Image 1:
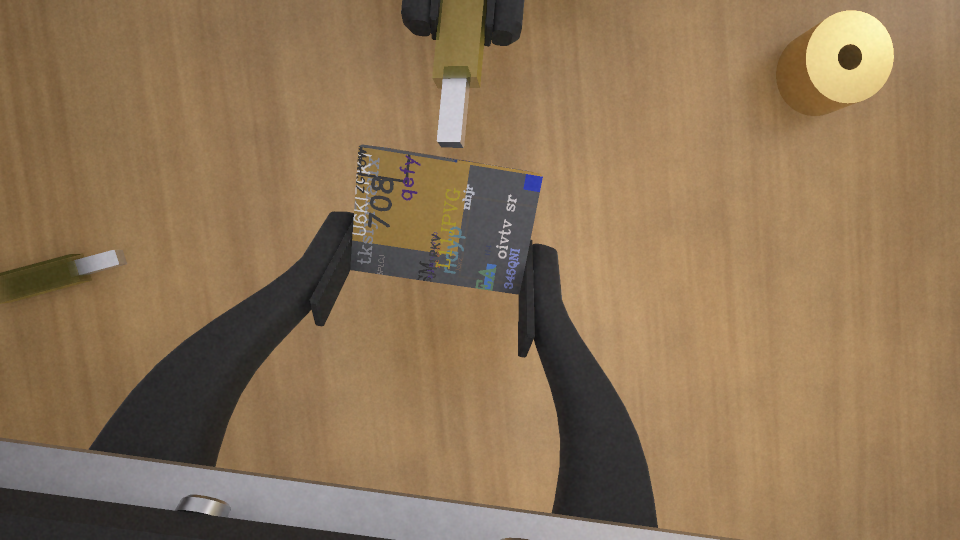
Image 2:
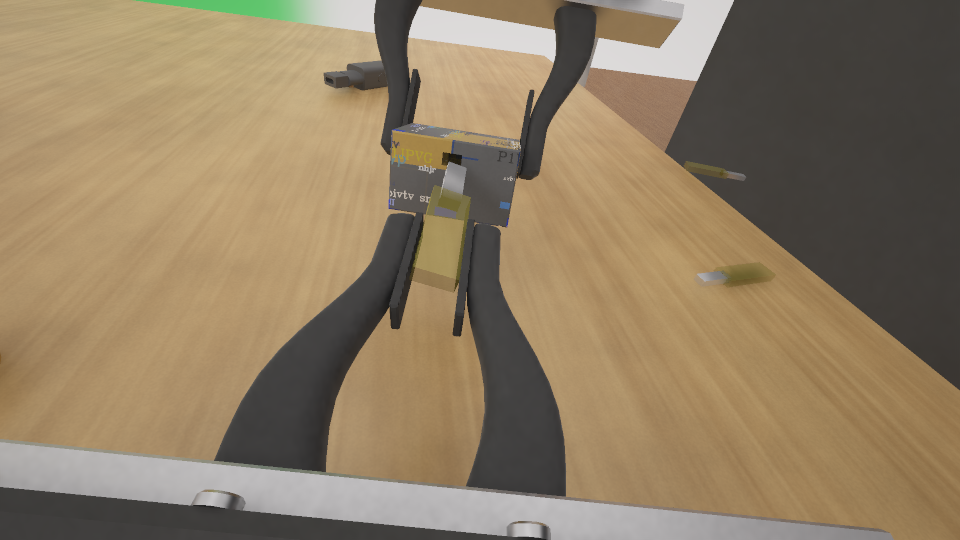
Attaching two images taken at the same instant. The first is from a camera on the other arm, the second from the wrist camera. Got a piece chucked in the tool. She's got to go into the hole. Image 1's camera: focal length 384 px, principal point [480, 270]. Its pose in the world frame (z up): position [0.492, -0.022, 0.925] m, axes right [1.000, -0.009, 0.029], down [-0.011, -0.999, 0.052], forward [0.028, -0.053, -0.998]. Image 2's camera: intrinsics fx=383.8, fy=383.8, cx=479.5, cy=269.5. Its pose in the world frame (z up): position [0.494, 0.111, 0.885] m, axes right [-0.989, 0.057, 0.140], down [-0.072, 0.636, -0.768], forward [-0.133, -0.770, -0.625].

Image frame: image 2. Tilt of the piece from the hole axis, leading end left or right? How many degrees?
0°
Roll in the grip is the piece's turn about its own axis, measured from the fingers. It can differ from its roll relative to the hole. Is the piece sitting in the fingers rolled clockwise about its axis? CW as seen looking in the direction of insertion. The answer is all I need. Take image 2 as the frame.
yes
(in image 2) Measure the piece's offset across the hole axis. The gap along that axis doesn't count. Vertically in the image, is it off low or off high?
Low
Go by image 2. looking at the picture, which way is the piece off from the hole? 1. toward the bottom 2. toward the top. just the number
1
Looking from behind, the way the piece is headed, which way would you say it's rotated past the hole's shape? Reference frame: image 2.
Clockwise.
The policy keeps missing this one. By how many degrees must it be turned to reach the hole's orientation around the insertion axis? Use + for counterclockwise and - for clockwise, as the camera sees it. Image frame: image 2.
14°
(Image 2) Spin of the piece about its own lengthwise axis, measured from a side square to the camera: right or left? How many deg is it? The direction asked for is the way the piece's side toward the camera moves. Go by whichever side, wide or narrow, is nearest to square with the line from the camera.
right, 8°
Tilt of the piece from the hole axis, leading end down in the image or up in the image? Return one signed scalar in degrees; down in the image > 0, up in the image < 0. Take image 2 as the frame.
-20
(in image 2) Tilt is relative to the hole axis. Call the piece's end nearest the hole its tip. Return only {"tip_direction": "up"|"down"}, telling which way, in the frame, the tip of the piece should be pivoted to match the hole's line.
{"tip_direction": "down"}
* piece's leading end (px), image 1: [450, 144]
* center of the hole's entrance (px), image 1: [456, 159]
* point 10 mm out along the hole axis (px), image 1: [462, 113]
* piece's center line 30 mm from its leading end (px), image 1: [462, 20]
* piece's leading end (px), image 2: [456, 169]
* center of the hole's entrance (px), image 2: [451, 160]
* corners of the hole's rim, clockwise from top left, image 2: [442, 152], [462, 155], [460, 167], [441, 164]
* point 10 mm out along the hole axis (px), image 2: [446, 165]
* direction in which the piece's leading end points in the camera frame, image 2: [0.06, -0.71, 0.70]
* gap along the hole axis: 3.0 mm
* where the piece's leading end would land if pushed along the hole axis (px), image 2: [457, 167]
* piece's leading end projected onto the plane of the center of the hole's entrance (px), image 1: [448, 158]
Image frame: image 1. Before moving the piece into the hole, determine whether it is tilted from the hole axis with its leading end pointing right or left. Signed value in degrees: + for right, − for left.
+2
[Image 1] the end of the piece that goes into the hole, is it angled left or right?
right
